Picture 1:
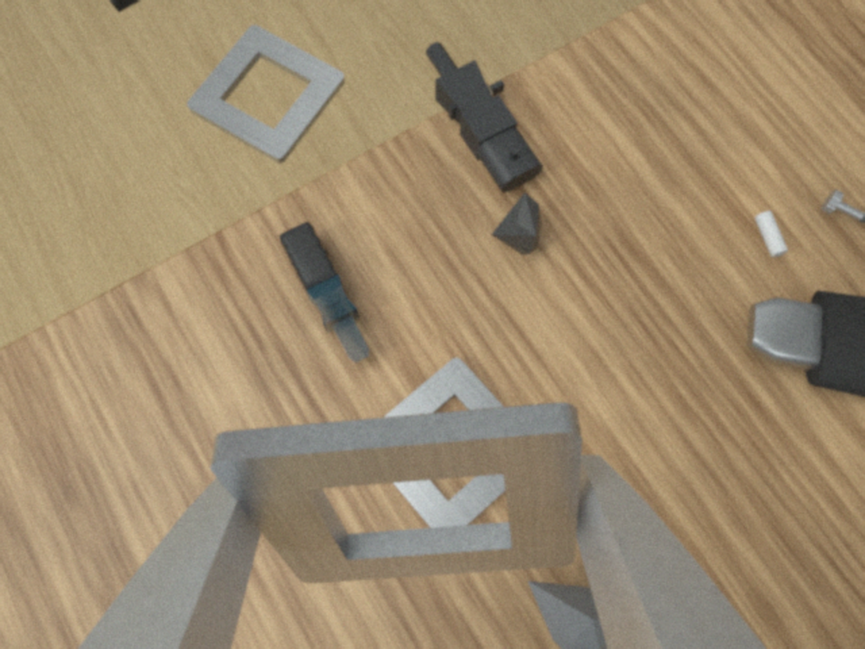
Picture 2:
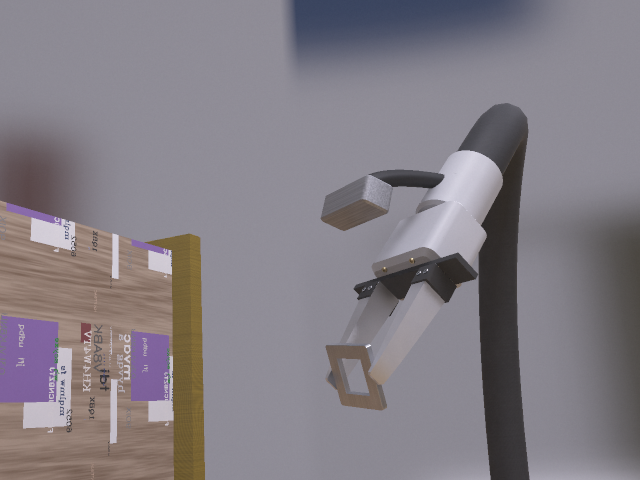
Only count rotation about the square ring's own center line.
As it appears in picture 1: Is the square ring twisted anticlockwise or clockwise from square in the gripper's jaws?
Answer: Anticlockwise
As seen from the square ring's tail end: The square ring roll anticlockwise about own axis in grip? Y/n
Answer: Yes
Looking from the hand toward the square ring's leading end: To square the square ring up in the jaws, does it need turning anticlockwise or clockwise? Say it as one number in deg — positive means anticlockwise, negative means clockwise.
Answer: -8
